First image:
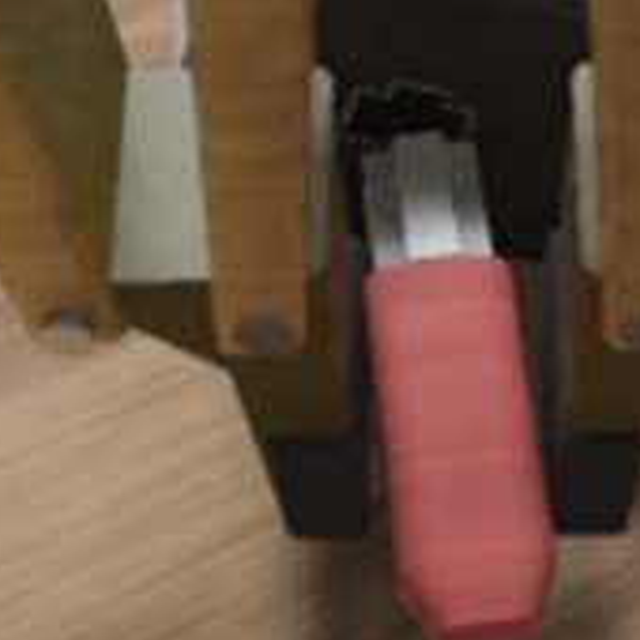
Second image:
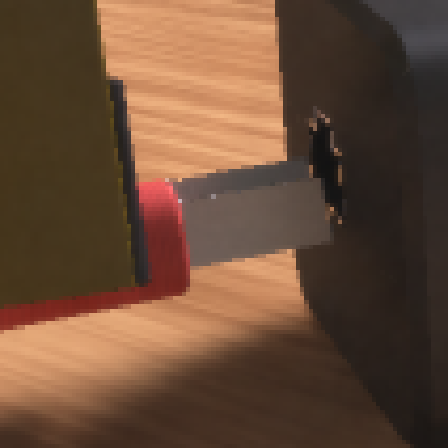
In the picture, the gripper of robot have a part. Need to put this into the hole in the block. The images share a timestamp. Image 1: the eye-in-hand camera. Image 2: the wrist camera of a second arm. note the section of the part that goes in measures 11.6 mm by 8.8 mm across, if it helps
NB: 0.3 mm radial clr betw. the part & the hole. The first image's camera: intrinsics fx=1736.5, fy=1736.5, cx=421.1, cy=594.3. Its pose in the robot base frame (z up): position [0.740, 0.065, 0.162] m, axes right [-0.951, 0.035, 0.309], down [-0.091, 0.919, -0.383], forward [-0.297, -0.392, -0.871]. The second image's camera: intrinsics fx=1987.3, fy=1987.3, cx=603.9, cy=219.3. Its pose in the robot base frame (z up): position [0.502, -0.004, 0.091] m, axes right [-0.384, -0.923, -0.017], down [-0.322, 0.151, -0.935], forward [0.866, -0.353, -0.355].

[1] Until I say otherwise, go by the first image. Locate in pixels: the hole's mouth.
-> [405, 124]
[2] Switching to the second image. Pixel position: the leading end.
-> [311, 210]
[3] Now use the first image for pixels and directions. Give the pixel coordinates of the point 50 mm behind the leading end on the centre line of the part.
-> [481, 602]
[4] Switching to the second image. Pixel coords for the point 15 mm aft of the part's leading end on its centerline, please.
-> [168, 236]
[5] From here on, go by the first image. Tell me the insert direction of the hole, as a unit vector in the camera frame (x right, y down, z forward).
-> [-0.03, -0.92, 0.39]
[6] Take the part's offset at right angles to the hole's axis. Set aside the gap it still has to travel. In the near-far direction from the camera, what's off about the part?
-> It's too far from the camera.
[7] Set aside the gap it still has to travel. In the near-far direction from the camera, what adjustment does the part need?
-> Move it nearer the camera.
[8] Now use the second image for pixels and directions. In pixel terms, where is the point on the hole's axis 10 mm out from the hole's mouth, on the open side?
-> [230, 185]
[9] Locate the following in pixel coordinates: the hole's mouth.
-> [326, 171]
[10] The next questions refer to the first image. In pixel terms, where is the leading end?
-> [417, 164]
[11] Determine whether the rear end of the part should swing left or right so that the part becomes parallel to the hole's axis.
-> Left
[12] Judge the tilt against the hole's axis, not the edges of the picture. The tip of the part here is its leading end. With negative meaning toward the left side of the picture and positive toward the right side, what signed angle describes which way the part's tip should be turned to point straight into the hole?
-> +5°
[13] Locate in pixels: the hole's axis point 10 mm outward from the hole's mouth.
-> [408, 203]
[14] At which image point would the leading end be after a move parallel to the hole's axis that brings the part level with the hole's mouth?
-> [416, 145]
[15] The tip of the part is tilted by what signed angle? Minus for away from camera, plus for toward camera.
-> +2°
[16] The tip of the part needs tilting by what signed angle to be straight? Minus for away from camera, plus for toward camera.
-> -2°
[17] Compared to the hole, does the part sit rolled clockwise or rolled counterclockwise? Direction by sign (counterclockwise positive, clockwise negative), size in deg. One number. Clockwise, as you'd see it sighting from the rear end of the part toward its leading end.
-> +19
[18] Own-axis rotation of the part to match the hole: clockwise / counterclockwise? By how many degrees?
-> Clockwise, 19°
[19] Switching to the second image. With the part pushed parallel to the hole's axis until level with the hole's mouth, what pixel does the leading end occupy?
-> [334, 206]
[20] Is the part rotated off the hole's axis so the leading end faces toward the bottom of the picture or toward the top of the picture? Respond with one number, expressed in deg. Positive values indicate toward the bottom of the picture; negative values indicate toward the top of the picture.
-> -2
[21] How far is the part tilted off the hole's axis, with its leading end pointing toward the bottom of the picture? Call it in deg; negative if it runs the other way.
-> -2
